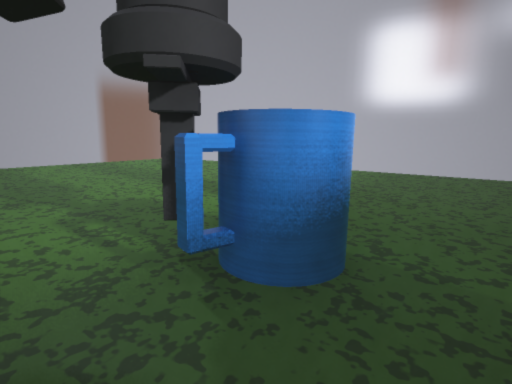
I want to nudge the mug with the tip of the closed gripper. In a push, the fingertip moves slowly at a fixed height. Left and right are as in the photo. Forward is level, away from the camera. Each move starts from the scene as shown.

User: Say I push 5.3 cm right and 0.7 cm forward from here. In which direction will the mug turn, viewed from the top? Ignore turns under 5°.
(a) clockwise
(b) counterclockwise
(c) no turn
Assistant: a

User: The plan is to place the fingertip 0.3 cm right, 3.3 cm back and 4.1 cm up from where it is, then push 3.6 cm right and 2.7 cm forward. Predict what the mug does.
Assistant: It slides, and turns clockwise by about 20° (seen from above).

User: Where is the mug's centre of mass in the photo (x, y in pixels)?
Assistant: (275, 200)

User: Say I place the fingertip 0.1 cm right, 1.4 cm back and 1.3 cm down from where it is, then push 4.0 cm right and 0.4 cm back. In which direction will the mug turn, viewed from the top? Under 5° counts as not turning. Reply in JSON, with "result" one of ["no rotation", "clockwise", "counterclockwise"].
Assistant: {"result": "no rotation"}

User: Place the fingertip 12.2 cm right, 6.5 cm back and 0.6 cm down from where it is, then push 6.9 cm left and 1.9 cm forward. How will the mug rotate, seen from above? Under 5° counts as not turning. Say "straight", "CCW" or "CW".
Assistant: CW

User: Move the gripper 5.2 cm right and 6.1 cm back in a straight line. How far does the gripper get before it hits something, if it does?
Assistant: About 2.4 cm

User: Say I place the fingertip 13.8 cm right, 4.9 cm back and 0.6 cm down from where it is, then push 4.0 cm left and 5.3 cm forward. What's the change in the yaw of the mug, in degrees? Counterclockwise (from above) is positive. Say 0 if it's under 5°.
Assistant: 41

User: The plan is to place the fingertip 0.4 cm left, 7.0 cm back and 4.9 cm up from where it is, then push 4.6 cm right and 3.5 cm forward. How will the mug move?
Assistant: It slides along with almost no turn.

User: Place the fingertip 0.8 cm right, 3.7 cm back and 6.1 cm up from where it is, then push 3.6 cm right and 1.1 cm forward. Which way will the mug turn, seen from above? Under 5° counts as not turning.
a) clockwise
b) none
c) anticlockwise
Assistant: b

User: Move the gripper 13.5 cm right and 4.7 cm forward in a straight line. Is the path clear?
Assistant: No.
